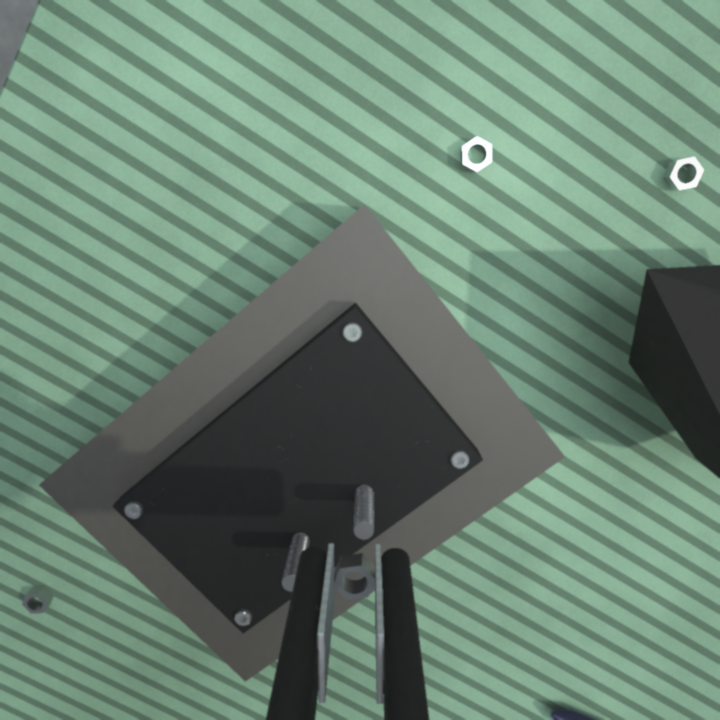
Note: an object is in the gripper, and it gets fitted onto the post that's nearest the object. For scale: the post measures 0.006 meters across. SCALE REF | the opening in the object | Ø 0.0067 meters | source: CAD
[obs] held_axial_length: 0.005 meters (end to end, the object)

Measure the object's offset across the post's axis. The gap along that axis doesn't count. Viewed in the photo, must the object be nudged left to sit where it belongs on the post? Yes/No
No
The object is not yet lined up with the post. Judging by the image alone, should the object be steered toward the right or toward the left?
Toward the right
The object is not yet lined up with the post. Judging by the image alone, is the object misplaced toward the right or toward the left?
Toward the left
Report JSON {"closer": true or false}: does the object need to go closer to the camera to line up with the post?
{"closer": true}
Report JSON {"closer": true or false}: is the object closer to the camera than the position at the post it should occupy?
{"closer": false}
